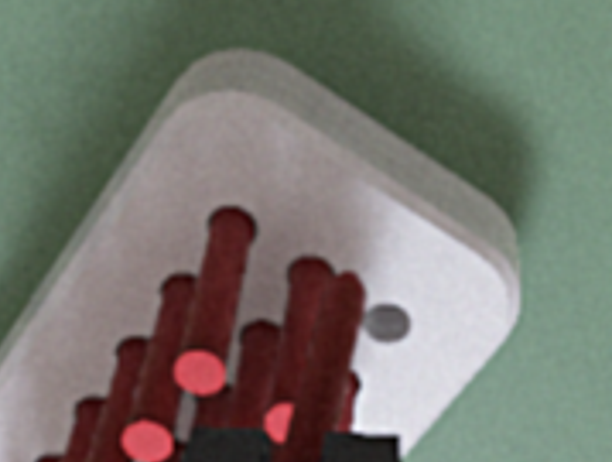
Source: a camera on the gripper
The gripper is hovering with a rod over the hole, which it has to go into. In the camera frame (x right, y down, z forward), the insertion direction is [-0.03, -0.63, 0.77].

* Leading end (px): (349, 278)
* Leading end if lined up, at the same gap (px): (382, 384)
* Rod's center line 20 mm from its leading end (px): (324, 376)
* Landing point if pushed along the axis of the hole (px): (356, 220)
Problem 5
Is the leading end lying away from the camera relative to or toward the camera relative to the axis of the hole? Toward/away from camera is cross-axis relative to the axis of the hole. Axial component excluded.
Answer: Toward
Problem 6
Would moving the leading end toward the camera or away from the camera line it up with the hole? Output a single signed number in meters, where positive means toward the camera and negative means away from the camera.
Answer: -0.015
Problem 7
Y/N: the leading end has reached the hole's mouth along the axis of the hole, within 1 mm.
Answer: No
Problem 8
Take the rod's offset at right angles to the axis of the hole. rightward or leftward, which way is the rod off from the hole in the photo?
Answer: leftward
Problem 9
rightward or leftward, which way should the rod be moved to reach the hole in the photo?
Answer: rightward
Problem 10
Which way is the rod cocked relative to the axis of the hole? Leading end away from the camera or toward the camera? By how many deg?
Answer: 5° toward
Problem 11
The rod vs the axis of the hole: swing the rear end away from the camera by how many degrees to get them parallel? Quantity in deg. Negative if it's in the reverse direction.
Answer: -5
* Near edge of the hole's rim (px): (389, 302)
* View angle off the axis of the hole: 32°
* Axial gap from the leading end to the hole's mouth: 0.015 m
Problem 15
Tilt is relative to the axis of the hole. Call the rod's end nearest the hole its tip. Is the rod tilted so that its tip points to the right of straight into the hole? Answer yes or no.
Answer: yes
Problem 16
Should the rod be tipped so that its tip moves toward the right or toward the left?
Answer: Its tip should move toward the left.
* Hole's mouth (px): (387, 323)
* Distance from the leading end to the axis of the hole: 0.016 m
